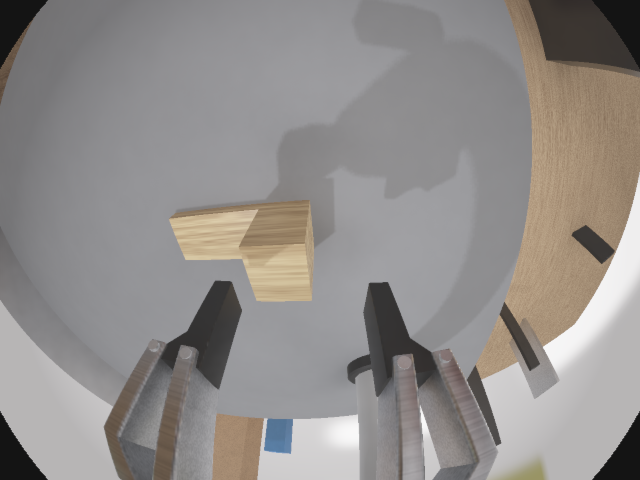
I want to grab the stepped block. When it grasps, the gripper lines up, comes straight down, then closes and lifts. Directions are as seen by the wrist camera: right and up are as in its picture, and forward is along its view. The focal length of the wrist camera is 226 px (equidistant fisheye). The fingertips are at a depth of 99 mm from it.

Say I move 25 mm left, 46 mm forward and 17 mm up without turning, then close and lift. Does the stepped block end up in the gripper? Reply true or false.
true

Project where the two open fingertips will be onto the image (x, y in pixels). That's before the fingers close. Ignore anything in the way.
(226, 254) and (314, 255)

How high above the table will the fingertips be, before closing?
38 mm

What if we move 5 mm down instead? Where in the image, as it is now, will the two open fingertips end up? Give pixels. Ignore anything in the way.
(238, 308) and (365, 310)

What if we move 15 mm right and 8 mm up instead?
(266, 282) and (397, 281)

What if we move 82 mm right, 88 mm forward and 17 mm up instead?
(370, 251) and (433, 250)

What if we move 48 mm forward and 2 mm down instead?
(262, 283) and (351, 284)

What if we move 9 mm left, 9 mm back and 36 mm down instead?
(221, 367) and (345, 375)

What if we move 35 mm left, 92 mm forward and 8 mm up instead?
(236, 261) and (302, 262)

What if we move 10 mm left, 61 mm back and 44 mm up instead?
(121, 172) and (381, 148)

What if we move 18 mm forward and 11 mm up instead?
(247, 269) and (359, 270)
